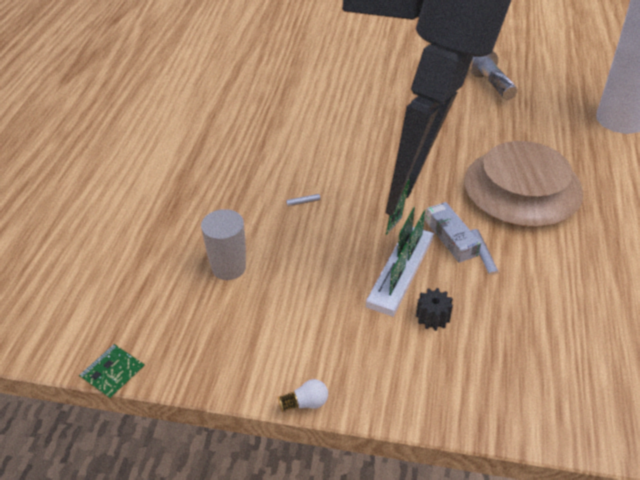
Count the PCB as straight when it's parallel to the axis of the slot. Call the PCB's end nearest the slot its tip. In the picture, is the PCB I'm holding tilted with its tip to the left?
Yes
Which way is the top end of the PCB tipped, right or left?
It's tipped right.
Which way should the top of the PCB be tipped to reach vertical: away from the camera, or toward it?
toward
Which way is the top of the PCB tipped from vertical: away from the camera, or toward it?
away
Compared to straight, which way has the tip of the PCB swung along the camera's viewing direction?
Toward the camera
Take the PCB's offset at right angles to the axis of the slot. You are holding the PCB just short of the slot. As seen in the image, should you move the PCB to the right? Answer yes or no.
No
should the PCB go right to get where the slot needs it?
no
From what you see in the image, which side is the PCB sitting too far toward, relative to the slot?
The right
